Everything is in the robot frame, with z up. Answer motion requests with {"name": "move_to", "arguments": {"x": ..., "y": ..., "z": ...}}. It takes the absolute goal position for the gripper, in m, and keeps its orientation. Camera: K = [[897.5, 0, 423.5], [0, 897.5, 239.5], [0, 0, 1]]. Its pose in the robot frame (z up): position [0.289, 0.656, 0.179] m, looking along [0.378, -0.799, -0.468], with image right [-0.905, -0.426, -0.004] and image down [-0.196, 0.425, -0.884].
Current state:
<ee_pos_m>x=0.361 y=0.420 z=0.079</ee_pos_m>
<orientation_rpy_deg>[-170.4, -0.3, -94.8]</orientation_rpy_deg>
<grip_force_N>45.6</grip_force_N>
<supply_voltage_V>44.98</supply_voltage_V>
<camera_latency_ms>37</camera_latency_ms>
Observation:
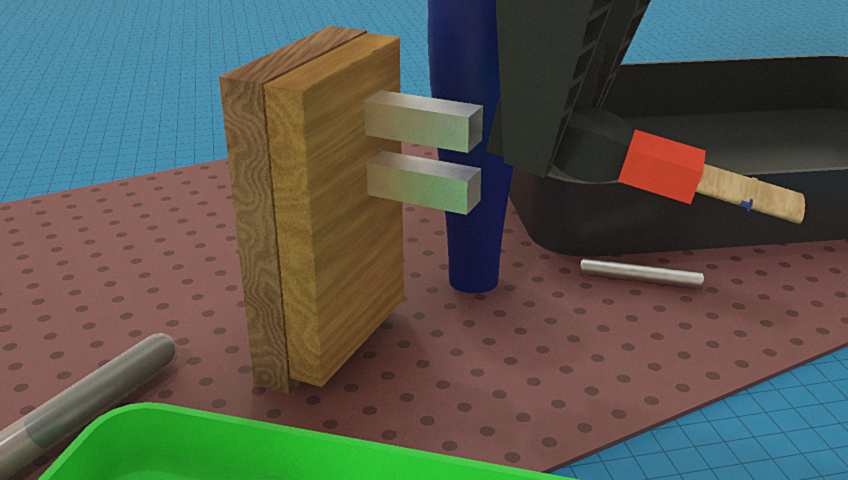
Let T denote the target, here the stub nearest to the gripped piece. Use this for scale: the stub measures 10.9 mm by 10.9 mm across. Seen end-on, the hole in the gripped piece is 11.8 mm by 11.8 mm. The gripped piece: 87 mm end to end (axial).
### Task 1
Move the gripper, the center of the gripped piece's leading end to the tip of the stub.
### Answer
{"name": "move_to", "arguments": {"x": 0.367, "y": 0.423, "z": 0.075}}
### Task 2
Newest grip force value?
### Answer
45.6 N
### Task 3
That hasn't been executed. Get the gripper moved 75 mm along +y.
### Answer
{"name": "move_to", "arguments": {"x": 0.361, "y": 0.495, "z": 0.079}}
